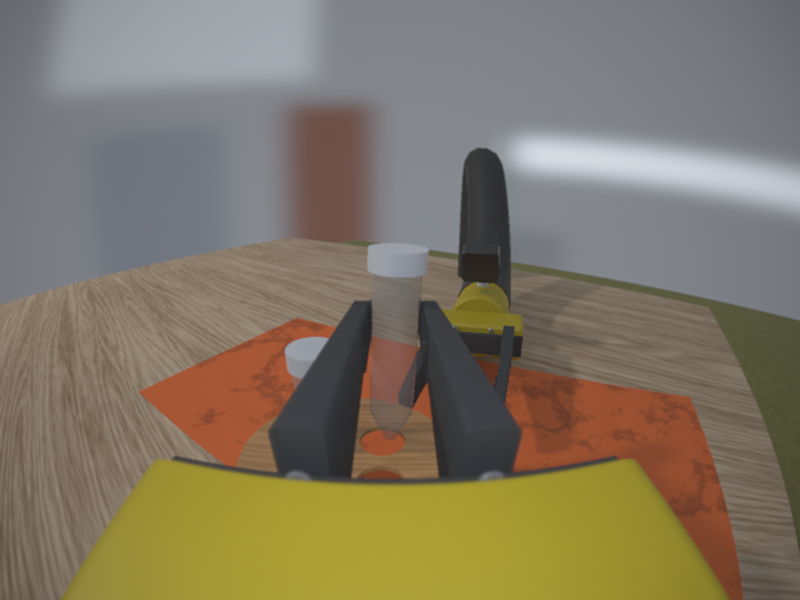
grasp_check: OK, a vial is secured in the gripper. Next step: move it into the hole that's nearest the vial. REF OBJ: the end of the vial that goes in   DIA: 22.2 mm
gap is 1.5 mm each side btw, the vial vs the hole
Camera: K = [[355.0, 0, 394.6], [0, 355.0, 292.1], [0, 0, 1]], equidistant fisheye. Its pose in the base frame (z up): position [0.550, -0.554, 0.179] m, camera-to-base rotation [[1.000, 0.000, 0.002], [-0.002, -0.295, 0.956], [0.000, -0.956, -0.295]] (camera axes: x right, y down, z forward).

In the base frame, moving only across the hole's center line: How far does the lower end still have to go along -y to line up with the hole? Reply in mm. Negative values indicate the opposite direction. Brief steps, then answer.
Move right ≈ -4.2 mm, along [1.00, 0.03, 0.00]
Move farther from the camera ≈ 0.2 mm, along [-0.03, 1.00, 0.00]
y: -4.2 × 0.03 + 0.2 × 1.0 = 0.1 mm
Answer: -0.1
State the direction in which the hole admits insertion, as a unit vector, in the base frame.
[0.00, 0.00, -1.00]
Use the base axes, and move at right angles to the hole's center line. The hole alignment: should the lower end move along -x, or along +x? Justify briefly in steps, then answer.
Move right ≈ -4.2 mm, along [1.00, 0.03, 0.00]
Move farther from the camera ≈ 0.2 mm, along [-0.03, 1.00, 0.00]
x: -4.2 × 1.0 + 0.2 × -0.03 = -4.2 mm
Answer: -x
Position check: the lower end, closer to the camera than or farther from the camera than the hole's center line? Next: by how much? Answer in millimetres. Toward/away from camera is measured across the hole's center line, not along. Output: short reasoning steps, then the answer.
Lower end at [389, 437], hole at [382, 440]
Gap along the axis ≈ 2.6 mm
Pushed straight in, it lands at [389, 440]
Its miss has a component of 0.2 px closer to the camera
Scale that way ≈ 1.15 px/mm
Offset = 0.2 / 1.15 = 0.2 mm
Answer: closer, 0.2 mm
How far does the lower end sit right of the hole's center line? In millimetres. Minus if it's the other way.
4.2
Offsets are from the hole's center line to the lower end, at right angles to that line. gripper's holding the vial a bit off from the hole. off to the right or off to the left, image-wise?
to the right
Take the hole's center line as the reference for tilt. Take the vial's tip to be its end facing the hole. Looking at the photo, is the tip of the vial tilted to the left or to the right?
To the left.
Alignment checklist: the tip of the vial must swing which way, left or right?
right
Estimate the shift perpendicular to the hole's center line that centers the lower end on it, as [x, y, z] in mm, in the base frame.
[-4.2, 0.0, 0.0]
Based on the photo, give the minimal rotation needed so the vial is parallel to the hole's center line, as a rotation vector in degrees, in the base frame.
[0, -2, 0]
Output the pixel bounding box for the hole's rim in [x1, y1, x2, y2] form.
[359, 426, 404, 455]
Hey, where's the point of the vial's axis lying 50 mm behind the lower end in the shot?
[393, 358]
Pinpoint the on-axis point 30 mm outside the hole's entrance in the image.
[381, 396]
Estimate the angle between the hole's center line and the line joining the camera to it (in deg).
49°
